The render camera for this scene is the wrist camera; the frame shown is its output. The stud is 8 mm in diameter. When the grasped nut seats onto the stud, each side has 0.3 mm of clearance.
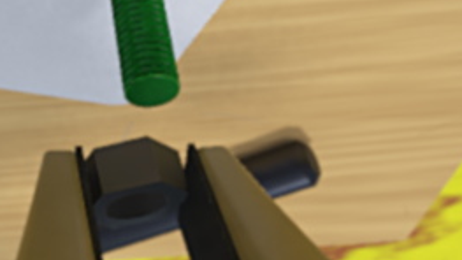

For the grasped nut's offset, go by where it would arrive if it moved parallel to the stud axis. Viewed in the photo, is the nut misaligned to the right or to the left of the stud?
Left
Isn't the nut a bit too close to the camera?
No
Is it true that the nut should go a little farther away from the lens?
No
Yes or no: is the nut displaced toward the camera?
No
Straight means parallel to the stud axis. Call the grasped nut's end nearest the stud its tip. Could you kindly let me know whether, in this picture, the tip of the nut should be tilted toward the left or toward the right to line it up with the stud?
The tip should be tilted toward the right.
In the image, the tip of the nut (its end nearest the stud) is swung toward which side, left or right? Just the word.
left
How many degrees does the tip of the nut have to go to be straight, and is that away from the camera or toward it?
4°, away from the camera
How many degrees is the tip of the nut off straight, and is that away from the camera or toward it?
4°, toward the camera
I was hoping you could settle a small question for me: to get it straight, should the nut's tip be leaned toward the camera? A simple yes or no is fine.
No
